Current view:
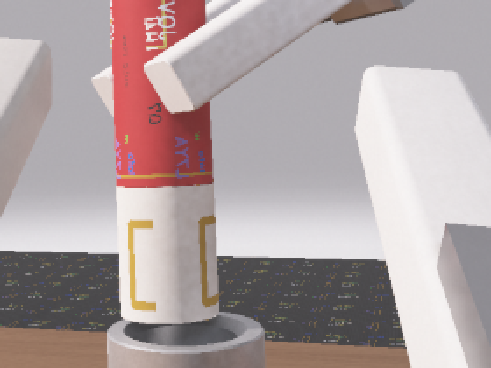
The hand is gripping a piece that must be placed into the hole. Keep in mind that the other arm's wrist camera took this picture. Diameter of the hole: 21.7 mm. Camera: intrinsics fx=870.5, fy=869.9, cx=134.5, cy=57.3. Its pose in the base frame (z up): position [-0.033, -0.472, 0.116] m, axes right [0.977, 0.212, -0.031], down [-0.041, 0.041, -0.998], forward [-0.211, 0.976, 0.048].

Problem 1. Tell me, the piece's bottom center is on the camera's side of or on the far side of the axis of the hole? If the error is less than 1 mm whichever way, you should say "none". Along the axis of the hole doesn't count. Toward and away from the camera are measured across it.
far side
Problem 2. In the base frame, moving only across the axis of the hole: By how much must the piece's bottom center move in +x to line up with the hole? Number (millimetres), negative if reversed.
+3.9
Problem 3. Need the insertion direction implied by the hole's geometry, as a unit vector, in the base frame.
[0.00, 0.00, -1.00]
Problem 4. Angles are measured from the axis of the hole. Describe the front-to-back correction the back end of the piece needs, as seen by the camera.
Leaning toward the camera
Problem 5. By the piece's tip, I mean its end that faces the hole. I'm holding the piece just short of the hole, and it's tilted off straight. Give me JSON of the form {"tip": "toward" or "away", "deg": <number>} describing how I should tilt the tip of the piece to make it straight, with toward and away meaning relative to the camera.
{"tip": "away", "deg": 3}
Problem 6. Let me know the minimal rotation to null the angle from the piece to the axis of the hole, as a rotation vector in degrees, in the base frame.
[3, 1, 0]
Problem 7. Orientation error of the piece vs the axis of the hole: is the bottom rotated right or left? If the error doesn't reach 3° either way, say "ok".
ok
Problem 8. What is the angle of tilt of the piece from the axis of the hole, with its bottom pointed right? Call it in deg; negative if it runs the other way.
0
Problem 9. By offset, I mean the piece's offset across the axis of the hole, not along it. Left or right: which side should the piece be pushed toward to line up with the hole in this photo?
right
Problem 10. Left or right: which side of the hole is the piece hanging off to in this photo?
left
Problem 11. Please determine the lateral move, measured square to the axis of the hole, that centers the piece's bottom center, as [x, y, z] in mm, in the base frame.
[3.9, -4.7, 0.0]
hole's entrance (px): (185, 328)
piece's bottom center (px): (170, 315)
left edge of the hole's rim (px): (132, 329)
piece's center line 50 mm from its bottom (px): (160, 81)
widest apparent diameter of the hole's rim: 105 px
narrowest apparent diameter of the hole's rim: 28 px
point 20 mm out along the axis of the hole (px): (181, 231)
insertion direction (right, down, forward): [0.03, 1.00, -0.05]
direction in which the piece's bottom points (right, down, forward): [0.04, 0.99, -0.10]
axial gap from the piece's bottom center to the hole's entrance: 1.5 mm
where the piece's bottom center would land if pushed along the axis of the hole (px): (170, 322)
